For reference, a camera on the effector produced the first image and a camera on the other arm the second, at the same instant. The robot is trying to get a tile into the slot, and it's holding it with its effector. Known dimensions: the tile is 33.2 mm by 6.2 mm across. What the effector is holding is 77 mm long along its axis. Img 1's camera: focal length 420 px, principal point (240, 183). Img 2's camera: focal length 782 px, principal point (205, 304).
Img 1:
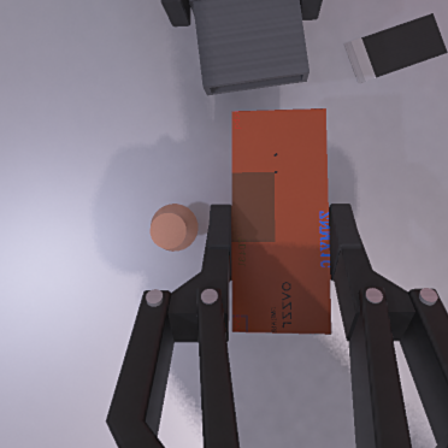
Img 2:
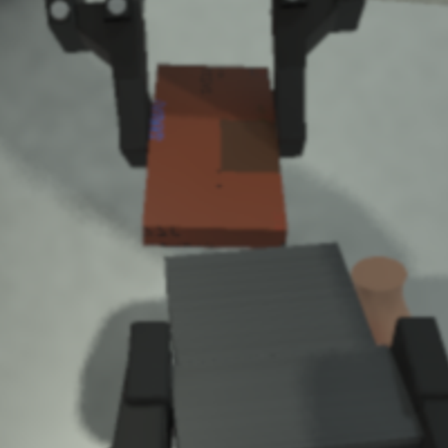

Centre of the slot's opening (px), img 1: (256, 84)
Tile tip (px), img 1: (278, 111)
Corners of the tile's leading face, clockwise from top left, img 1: (231, 111), (326, 108), (324, 112), (233, 115)
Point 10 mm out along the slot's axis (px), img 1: (259, 110)
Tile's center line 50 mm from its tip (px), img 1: (280, 252)
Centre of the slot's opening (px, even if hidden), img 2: (250, 267)
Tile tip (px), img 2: (214, 238)
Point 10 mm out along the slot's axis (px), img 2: (243, 239)
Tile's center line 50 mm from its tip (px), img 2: (213, 122)
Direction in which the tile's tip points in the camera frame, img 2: [0.00, 0.70, -0.71]
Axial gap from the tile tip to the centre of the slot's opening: 11.3 mm
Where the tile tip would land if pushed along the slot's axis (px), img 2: (221, 270)
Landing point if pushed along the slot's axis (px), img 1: (274, 81)
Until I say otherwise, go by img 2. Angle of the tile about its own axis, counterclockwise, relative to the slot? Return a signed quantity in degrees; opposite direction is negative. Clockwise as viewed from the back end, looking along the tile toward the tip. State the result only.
2
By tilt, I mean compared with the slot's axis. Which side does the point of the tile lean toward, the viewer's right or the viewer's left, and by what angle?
The viewer's left, 7°
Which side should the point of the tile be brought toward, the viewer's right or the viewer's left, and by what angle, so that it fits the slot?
The viewer's right, 7°
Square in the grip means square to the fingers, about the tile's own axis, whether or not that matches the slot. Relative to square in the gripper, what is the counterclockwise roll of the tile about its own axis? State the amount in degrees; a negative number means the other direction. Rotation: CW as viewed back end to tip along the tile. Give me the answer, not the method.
6
